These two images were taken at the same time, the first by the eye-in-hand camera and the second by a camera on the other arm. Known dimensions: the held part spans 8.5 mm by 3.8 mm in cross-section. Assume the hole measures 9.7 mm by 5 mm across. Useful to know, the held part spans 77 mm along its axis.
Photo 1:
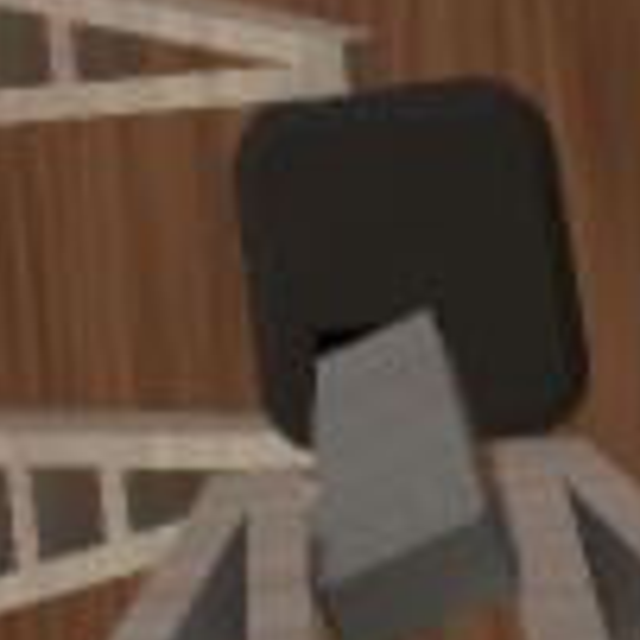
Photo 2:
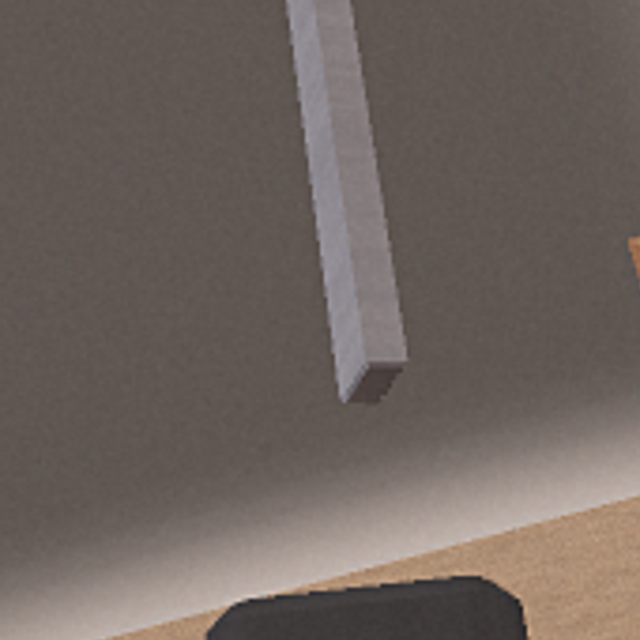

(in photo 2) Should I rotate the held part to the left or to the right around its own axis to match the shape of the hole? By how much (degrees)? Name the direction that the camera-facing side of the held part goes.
left, 18°
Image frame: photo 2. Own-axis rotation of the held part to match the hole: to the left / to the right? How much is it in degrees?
left, 18°
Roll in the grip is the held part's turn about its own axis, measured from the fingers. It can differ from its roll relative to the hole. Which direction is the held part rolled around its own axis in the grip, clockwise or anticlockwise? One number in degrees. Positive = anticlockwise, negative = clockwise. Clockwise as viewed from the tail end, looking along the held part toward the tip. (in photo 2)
18
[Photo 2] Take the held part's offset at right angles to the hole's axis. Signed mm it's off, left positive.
2.4 mm
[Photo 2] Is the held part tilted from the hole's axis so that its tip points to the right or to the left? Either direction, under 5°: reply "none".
none
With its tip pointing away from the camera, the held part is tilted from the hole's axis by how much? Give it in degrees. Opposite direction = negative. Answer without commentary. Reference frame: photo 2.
0
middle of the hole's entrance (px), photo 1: (384, 361)
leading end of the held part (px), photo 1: (385, 361)
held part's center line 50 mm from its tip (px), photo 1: (402, 483)
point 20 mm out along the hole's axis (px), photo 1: (389, 398)
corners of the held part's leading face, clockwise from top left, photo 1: (316, 360), (428, 308), (453, 362), (341, 414)
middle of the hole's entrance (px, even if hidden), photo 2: (436, 608)
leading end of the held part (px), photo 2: (374, 385)
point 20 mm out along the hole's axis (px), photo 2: (401, 384)
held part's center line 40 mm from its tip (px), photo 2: (321, 23)
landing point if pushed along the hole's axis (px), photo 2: (407, 612)
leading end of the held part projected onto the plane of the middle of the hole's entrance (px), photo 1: (380, 327)
